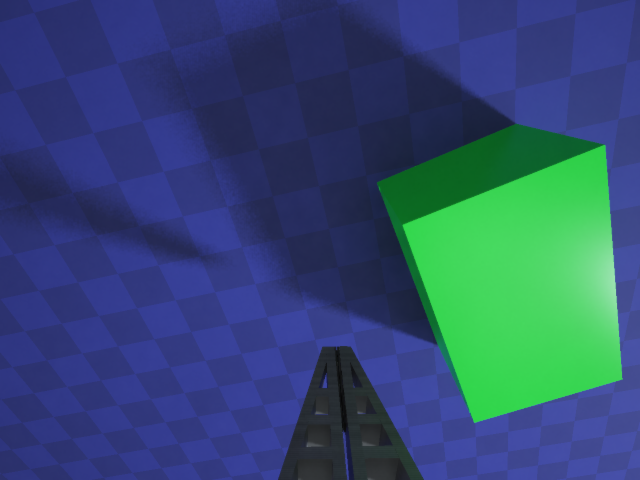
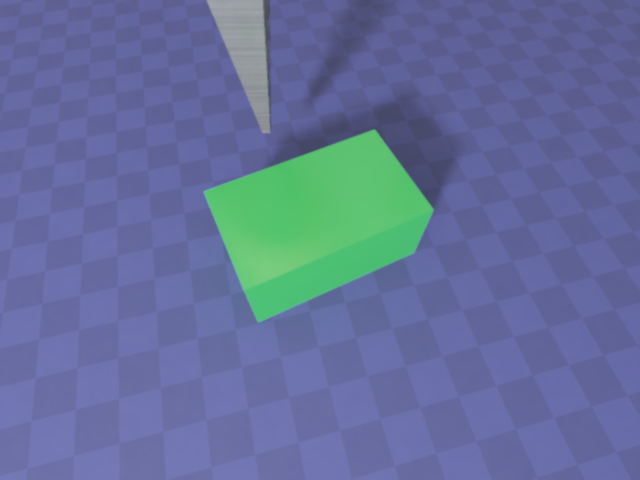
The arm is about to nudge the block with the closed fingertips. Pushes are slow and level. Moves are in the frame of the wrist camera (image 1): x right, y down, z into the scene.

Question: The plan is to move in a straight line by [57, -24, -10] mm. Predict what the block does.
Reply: It slides along with almost no turn.

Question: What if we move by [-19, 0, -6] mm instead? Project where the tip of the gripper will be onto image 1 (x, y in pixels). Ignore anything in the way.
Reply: [287, 355]

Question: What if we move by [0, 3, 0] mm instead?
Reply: [336, 357]
